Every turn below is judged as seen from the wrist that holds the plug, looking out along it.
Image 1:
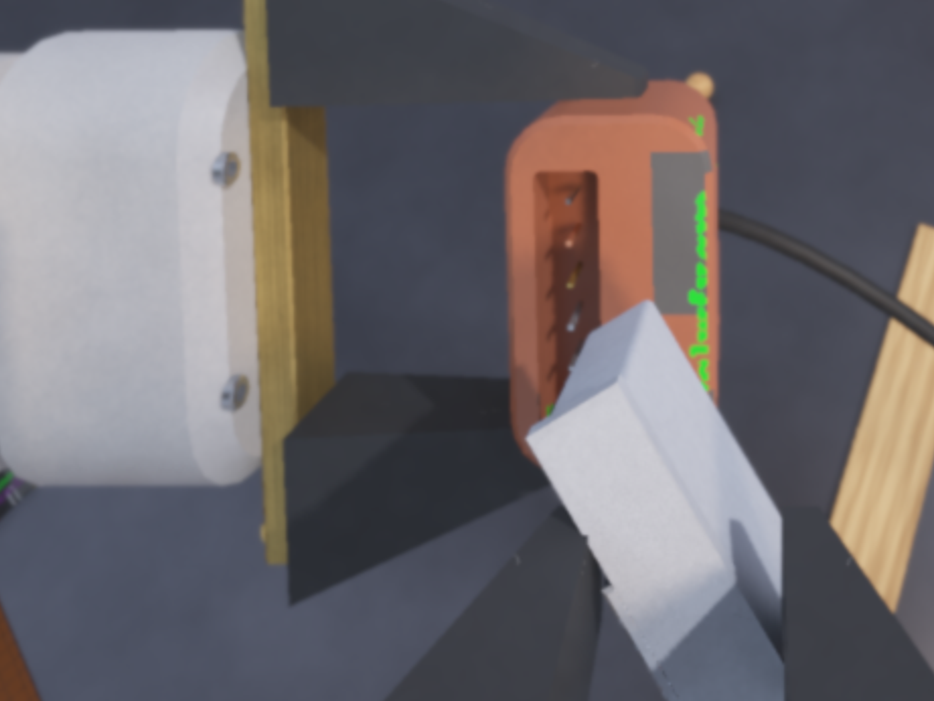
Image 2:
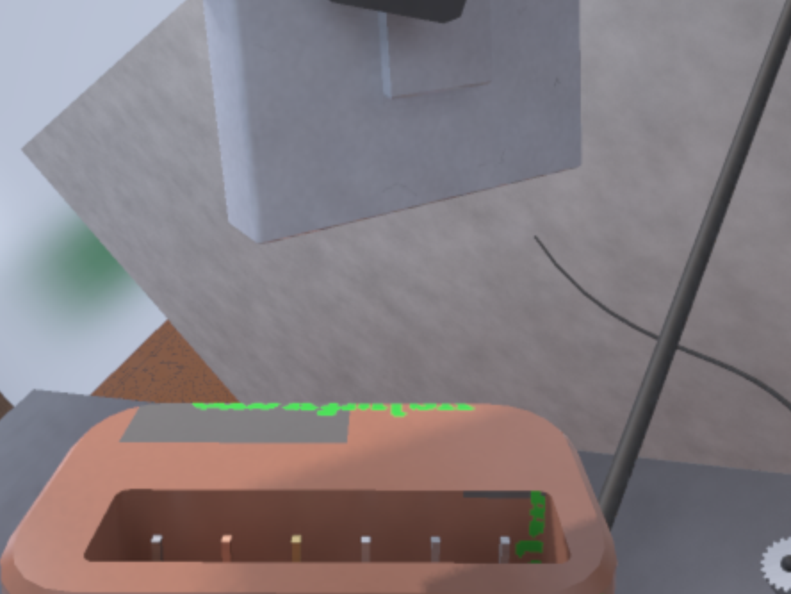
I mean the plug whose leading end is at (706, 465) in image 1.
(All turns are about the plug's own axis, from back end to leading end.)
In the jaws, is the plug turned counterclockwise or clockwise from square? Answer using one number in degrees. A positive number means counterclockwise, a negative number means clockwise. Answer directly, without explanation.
31
